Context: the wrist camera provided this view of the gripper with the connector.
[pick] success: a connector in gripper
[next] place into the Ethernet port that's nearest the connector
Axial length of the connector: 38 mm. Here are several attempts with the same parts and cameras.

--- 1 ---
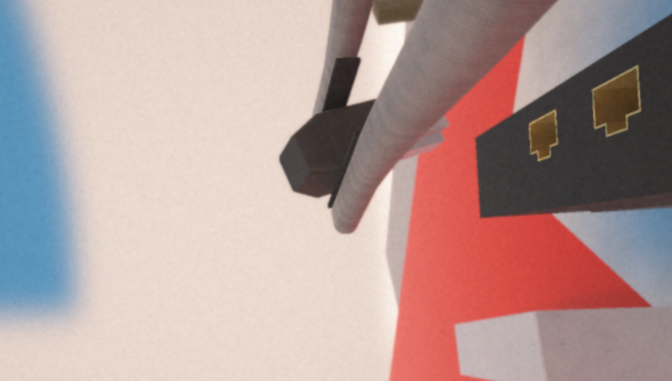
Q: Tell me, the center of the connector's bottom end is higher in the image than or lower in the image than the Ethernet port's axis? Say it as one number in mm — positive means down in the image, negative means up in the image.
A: -4.3
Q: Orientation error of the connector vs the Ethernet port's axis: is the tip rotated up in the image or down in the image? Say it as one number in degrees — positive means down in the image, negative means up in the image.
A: -9
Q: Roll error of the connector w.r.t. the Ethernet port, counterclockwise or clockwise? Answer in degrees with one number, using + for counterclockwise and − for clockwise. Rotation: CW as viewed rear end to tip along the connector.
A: 14
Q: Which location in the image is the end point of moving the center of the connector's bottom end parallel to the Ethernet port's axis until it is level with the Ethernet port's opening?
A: (541, 114)
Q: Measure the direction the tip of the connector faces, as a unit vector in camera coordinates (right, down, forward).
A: [0.91, -0.30, 0.28]

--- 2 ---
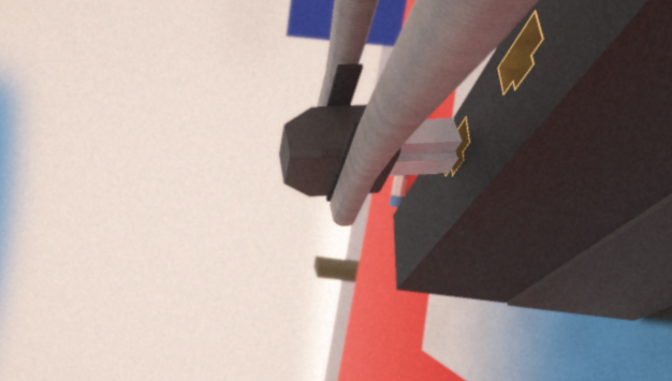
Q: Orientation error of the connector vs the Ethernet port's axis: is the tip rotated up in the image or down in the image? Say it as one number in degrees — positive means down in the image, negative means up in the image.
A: -8
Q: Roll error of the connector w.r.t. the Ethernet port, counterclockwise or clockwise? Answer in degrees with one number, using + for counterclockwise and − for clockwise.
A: 0
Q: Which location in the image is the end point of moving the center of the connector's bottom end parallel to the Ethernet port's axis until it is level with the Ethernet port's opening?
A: (458, 147)
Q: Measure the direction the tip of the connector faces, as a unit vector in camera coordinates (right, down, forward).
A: [1.00, -0.06, 0.05]

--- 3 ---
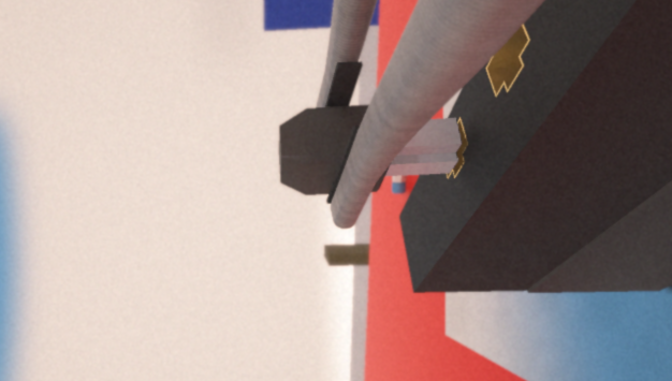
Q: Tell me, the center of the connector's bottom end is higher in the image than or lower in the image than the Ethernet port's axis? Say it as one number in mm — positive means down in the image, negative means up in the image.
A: -0.8
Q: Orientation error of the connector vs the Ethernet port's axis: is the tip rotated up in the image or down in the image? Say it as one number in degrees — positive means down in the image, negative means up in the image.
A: -1
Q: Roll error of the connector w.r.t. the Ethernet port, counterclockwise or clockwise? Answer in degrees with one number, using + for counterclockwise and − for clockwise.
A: -6
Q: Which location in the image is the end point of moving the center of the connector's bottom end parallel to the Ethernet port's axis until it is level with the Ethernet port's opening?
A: (459, 145)
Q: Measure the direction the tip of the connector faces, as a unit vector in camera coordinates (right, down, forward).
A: [1.00, -0.04, -0.07]

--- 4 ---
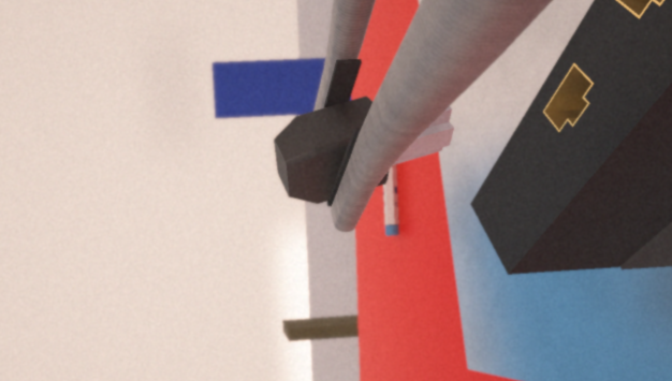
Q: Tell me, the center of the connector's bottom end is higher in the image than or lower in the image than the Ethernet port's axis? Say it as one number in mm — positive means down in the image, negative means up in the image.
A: 3.9
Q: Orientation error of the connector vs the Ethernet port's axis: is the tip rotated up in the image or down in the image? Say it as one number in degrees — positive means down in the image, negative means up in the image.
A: -13
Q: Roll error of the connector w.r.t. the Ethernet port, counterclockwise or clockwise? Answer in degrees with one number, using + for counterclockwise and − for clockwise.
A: 2
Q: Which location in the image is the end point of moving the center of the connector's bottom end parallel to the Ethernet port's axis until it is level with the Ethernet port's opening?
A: (555, 116)
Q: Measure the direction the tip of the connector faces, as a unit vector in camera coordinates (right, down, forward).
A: [0.96, -0.28, 0.02]

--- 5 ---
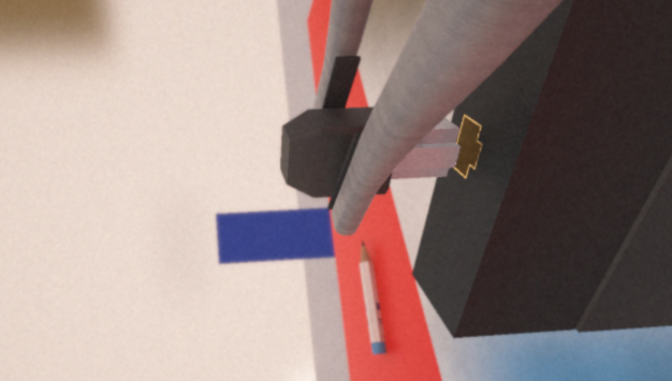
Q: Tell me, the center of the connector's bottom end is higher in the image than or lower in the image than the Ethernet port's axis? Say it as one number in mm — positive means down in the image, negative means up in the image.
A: 0.0
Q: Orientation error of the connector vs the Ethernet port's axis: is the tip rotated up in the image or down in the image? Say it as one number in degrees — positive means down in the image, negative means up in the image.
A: 0
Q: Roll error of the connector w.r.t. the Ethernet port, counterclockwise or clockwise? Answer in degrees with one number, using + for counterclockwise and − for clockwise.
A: 0
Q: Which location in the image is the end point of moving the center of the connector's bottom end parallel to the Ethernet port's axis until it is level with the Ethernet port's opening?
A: (465, 146)
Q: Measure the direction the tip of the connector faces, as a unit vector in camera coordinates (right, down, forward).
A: [1.00, -0.06, 0.06]
